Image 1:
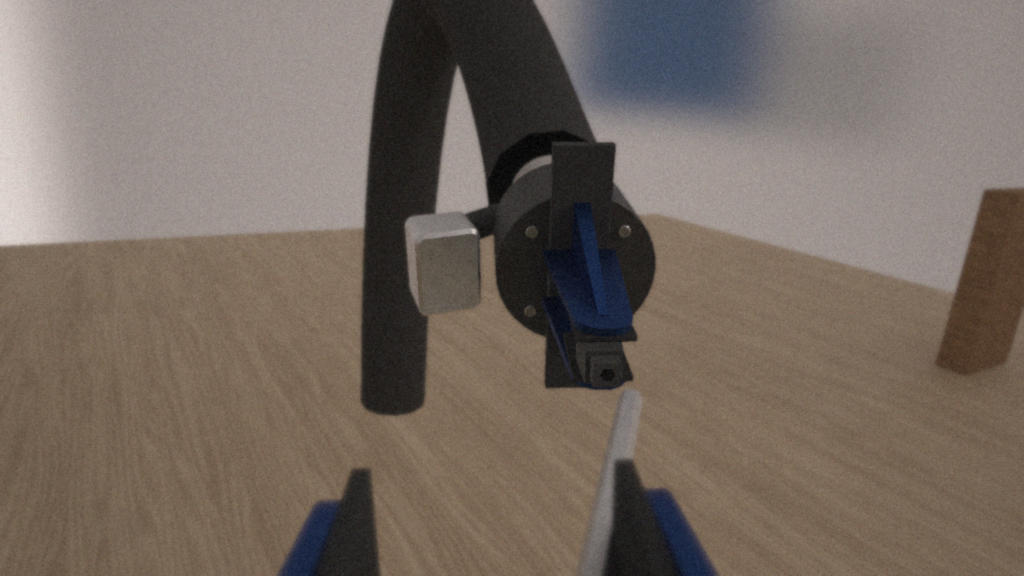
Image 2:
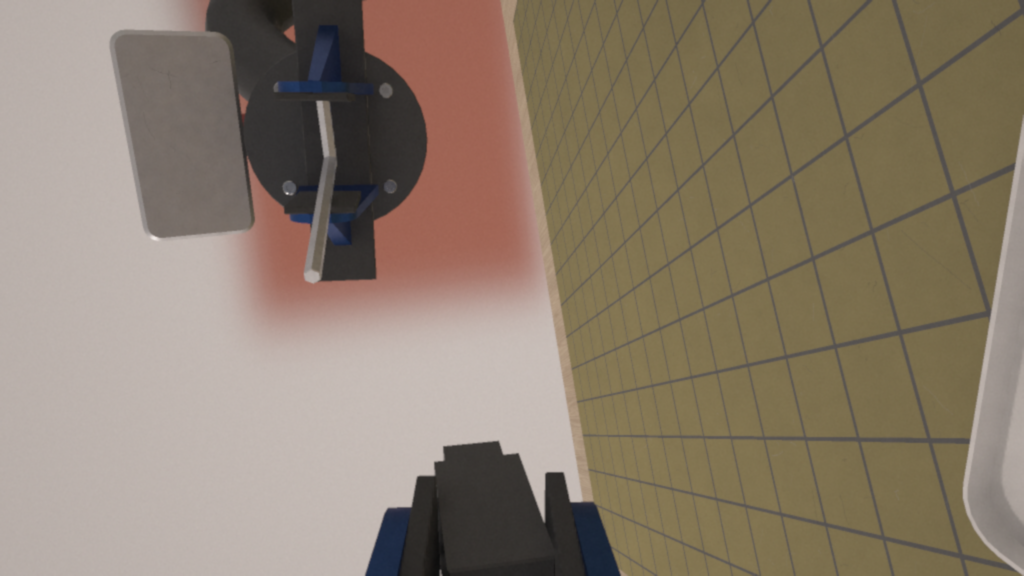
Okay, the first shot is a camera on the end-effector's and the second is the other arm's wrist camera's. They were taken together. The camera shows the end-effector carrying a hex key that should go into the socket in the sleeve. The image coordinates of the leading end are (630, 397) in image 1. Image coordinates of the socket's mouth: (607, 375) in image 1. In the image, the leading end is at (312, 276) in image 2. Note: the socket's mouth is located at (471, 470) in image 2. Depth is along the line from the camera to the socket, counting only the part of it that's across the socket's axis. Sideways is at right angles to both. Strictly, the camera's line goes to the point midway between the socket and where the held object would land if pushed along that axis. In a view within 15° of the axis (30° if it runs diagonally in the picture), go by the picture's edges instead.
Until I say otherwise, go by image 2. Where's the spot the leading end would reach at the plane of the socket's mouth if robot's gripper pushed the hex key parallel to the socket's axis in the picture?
(249, 422)
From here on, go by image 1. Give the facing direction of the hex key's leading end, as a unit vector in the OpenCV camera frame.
[0.26, -0.28, 0.92]
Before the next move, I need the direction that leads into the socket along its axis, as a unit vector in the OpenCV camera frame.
[-0.04, -0.29, 0.96]
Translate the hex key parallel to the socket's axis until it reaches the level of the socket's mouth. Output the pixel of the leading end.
(576, 284)
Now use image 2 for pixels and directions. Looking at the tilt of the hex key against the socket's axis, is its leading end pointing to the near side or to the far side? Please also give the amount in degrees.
Far side, 18°
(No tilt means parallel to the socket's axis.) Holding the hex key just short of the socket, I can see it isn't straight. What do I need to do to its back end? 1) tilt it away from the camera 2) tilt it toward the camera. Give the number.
1
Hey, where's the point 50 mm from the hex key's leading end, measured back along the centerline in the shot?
(327, 181)
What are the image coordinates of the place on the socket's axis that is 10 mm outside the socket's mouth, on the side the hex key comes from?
(463, 432)
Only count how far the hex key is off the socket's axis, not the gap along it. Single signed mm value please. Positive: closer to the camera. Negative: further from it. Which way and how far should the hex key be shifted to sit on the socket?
-6.2
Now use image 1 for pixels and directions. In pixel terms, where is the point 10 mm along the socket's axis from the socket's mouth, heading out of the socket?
(614, 391)
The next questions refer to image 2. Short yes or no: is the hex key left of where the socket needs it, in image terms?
Yes
